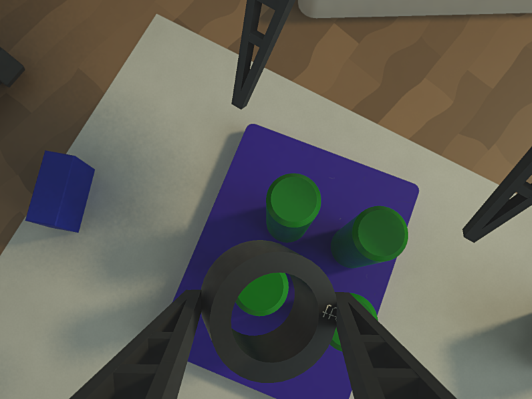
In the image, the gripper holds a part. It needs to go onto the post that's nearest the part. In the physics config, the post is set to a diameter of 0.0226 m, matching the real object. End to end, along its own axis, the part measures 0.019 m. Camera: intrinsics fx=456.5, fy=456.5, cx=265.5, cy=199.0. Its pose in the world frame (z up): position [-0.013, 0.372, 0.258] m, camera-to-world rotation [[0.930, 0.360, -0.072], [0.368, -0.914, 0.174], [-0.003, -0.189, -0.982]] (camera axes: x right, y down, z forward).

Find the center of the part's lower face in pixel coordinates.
(257, 296)
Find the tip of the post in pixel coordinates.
(259, 286)
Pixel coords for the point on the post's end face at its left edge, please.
(235, 286)
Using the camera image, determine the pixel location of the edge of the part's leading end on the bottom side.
(253, 353)
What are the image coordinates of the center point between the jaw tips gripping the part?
(267, 300)
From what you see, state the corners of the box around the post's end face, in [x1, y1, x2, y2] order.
[235, 262, 283, 310]
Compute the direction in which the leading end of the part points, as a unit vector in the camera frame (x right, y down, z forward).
[-0.26, -0.07, 0.96]
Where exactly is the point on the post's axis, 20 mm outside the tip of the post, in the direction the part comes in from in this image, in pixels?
(258, 286)
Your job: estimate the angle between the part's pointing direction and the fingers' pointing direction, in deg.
19°
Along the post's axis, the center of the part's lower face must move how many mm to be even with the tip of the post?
Can't tell exactly from nearly end-on: probably 37 to 56 mm. A side view would help.
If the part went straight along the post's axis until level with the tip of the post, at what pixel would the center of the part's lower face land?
(259, 294)
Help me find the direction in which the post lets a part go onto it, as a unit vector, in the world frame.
[0.00, 0.00, -1.00]
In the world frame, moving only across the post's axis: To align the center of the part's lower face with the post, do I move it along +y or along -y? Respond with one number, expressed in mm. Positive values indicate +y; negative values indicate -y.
2.8
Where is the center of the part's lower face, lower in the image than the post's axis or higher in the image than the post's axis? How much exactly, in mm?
lower, 3.0 mm
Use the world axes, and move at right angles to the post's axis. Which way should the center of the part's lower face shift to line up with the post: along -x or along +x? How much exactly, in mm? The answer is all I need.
-x, 1.1 mm
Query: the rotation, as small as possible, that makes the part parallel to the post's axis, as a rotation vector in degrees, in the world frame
[-8, -20, 0]
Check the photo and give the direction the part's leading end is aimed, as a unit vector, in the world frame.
[-0.34, 0.13, -0.93]
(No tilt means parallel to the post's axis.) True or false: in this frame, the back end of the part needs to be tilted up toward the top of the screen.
True
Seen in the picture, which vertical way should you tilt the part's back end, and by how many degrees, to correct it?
Up, 14°
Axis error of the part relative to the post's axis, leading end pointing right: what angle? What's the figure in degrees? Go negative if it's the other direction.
-16
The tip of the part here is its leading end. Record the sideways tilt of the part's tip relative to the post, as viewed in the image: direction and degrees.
Left, 16°
